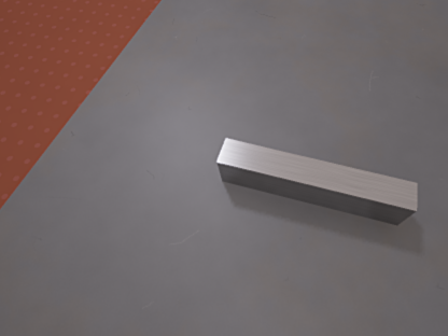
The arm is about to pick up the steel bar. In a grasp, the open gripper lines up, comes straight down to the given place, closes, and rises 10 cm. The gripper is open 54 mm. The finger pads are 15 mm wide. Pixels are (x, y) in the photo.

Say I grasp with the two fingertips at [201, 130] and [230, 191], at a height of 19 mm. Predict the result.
It slips out as the fingers close.
